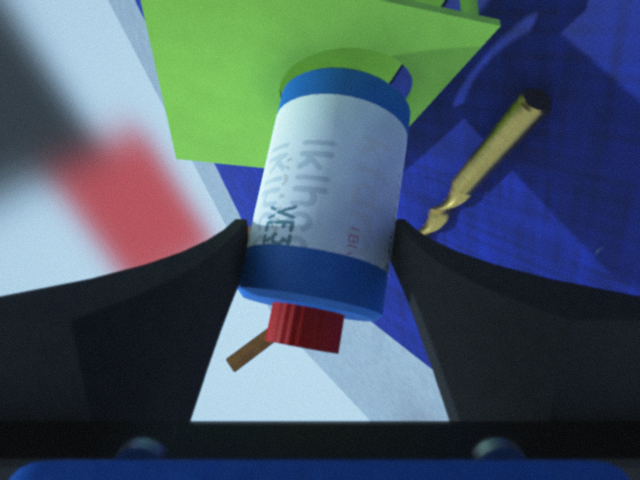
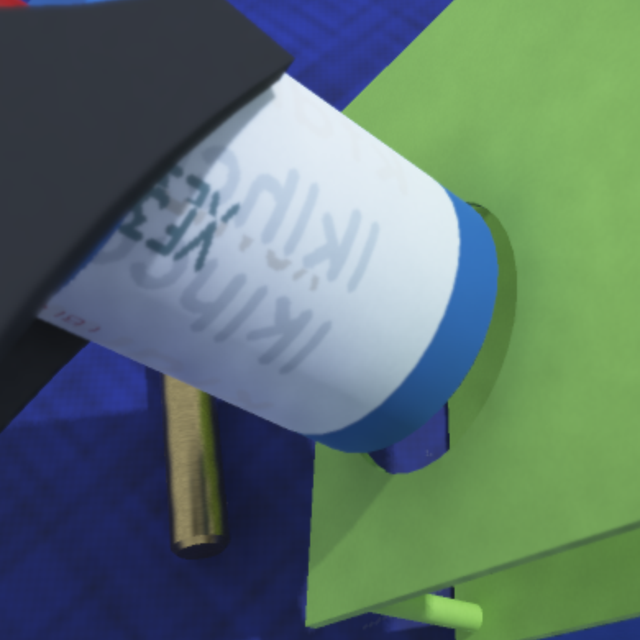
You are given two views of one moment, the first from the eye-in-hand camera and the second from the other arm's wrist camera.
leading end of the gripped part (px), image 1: (345, 106)
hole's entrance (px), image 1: (345, 94)
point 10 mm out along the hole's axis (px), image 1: (346, 118)
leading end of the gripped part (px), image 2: (396, 322)
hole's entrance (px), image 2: (420, 332)
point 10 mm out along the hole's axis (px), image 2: (374, 315)
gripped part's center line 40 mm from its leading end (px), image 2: (212, 217)
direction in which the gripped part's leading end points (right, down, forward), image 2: [0.72, 0.46, 0.53]
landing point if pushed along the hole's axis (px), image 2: (420, 331)
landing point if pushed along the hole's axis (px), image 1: (345, 94)
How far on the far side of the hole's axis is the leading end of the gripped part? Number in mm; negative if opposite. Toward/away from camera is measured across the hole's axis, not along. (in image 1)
0
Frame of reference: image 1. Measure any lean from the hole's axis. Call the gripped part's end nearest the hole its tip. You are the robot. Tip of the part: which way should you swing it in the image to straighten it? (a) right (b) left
b
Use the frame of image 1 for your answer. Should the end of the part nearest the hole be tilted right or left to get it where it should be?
left
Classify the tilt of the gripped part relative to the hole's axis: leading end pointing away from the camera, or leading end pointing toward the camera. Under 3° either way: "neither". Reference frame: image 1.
neither
